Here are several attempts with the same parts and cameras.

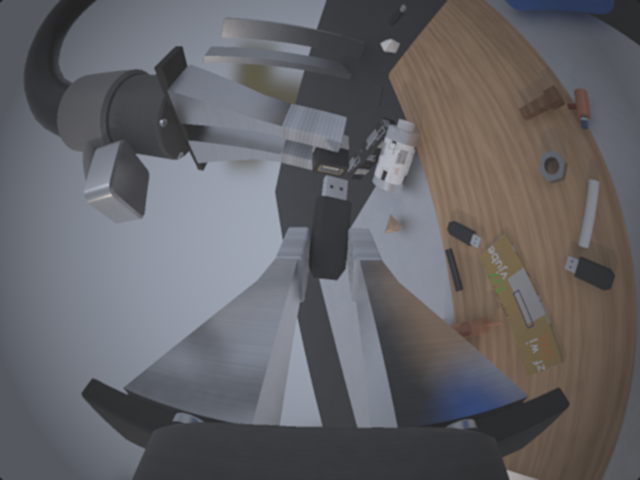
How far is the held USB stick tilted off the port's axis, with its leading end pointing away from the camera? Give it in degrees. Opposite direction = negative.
-5

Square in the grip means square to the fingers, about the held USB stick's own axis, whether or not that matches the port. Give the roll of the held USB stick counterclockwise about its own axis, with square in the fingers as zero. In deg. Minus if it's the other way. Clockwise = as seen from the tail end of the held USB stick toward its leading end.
-20

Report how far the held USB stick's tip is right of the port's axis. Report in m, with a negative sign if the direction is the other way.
0.003

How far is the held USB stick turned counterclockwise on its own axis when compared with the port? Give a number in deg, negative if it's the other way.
-1

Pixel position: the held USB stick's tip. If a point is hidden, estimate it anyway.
(335, 179)

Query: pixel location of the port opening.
(330, 170)

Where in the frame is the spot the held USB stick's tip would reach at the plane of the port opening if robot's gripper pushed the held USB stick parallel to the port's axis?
(335, 162)

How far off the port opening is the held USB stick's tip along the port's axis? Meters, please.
0.011 m

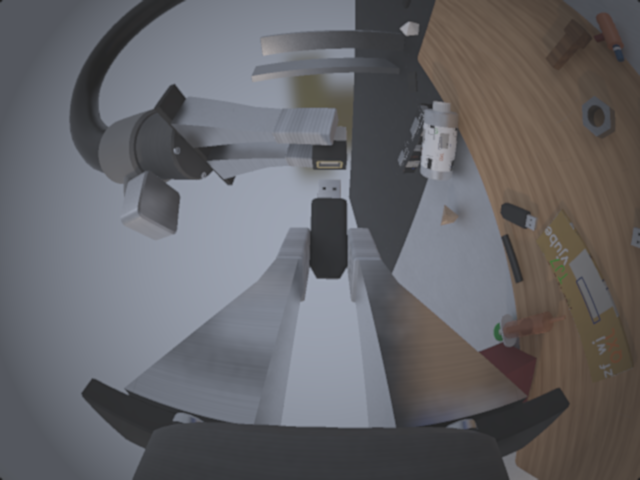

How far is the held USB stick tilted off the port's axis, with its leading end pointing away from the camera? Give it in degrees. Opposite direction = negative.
0

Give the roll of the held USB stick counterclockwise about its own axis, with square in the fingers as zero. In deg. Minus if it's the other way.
0

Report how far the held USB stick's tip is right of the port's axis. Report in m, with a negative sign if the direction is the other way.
0.000

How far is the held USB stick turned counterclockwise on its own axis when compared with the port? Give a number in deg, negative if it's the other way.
0

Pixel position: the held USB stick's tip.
(329, 181)

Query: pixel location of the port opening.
(329, 164)

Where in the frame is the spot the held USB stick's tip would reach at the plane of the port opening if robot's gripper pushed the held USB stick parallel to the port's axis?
(329, 164)

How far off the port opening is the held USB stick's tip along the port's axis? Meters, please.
0.011 m

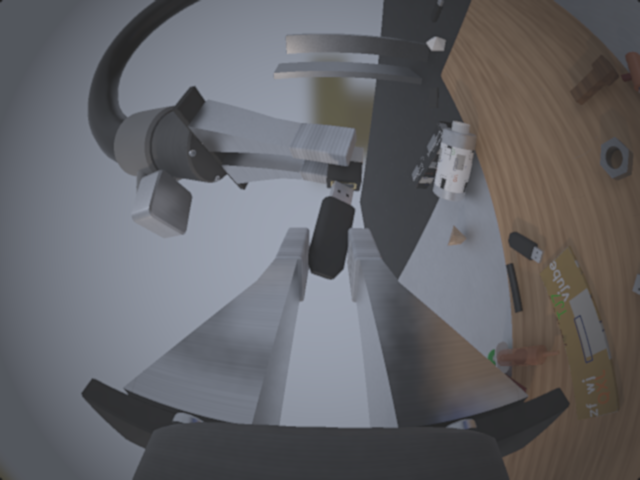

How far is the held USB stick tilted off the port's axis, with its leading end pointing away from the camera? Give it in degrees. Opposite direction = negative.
8

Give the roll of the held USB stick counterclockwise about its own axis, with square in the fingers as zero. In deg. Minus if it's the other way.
-27

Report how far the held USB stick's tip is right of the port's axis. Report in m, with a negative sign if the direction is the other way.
0.000

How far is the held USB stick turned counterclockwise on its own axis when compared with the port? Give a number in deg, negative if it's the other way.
-25

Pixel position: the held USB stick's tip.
(343, 187)

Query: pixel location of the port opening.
(343, 185)

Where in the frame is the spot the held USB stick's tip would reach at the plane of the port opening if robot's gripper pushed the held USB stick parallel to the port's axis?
(343, 185)

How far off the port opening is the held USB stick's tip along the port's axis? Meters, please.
0.001 m

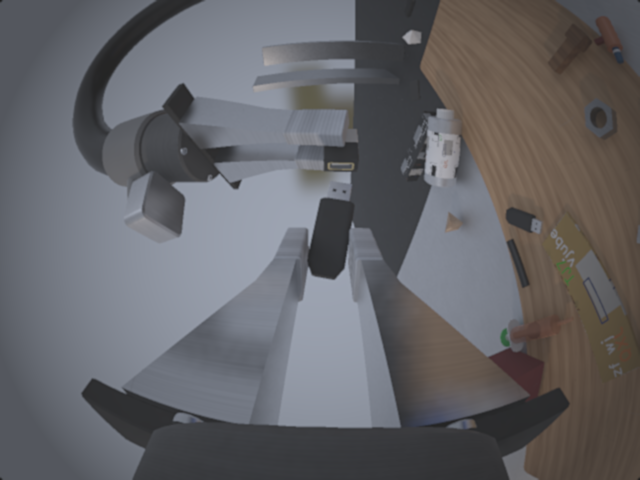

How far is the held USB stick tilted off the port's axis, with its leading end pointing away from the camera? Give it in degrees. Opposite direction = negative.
2

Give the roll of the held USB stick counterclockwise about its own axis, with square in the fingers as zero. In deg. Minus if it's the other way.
0

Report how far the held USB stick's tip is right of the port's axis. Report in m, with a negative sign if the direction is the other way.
0.000

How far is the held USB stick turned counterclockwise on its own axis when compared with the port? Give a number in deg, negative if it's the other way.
0

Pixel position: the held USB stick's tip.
(340, 184)

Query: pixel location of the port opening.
(340, 166)

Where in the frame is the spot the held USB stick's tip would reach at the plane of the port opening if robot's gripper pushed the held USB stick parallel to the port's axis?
(340, 170)

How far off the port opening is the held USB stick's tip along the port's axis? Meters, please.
0.010 m

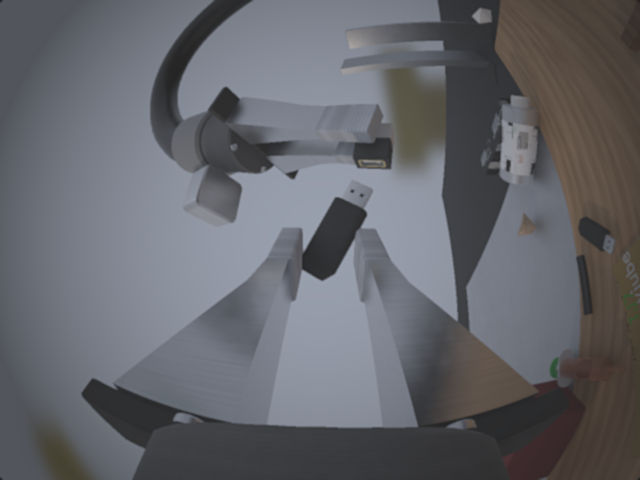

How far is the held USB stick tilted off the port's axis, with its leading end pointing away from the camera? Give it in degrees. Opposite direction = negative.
-5

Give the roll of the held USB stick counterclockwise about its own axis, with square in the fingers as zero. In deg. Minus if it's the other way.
13

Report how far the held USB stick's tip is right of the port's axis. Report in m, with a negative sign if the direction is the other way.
-0.003

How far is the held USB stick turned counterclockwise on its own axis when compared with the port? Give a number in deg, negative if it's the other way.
-8

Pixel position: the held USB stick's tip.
(362, 185)

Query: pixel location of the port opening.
(372, 163)

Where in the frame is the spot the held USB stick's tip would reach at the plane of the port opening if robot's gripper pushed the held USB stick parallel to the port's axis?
(365, 163)

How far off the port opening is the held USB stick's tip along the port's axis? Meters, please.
0.013 m

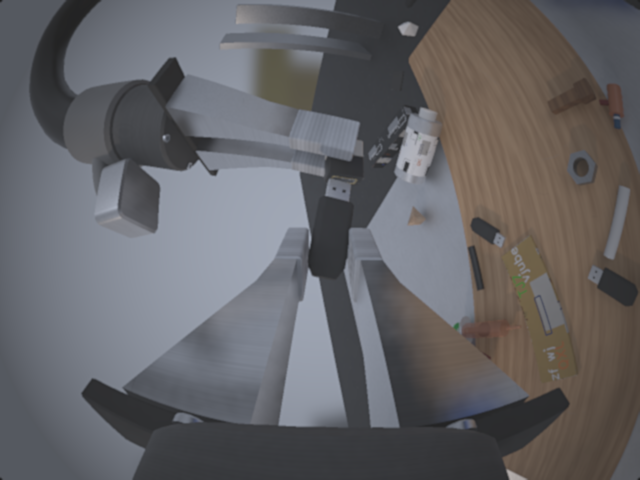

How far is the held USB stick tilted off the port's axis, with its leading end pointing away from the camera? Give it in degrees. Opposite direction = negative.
7

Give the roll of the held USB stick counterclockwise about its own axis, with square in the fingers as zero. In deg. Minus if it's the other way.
-13

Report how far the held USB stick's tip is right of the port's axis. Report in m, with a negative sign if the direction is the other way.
-0.002

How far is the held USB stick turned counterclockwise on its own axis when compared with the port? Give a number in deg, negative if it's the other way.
1

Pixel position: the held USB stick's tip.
(339, 182)

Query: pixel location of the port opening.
(343, 180)

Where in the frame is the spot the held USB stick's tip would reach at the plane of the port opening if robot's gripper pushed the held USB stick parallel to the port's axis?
(339, 180)

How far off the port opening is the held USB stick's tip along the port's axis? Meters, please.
0.001 m
